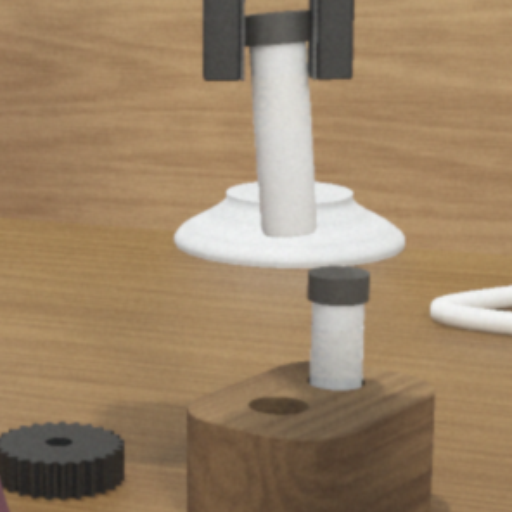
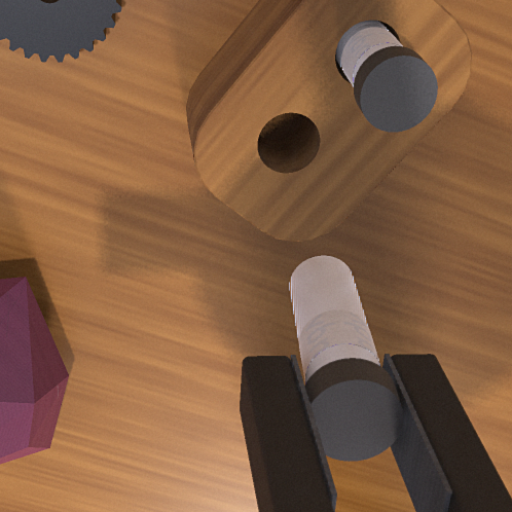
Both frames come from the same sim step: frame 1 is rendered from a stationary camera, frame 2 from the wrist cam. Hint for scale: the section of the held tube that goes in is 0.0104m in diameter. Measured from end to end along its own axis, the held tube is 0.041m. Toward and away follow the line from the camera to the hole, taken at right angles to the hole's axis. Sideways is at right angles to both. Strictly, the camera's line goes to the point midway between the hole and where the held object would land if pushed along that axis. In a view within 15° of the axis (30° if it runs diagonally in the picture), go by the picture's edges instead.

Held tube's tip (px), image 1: (289, 233)
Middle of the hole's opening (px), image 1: (278, 405)
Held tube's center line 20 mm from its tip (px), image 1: (282, 127)
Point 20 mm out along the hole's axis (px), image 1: (280, 308)
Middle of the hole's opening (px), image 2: (288, 143)
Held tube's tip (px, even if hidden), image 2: (320, 282)
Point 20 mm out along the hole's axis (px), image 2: (305, 185)
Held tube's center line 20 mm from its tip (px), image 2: (334, 341)
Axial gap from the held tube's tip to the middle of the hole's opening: 37.1 mm
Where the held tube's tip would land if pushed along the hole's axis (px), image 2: (287, 191)
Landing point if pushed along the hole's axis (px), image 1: (285, 421)

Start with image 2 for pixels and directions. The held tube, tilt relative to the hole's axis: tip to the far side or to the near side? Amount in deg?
Far side, 4.3°

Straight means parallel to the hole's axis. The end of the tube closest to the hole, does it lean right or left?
It leans right.

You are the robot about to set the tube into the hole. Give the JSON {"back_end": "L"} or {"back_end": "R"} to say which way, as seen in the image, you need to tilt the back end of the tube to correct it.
{"back_end": "R"}

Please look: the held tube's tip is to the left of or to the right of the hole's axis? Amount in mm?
Left, 3.4 mm

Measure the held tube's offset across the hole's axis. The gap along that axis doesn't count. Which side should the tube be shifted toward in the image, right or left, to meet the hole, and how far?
Right, 3.4 mm

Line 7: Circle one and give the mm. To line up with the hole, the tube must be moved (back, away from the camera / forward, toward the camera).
Forward, toward the camera, 9.2 mm

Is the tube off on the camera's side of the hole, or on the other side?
the other side

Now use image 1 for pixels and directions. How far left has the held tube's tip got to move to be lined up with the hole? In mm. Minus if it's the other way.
1.4
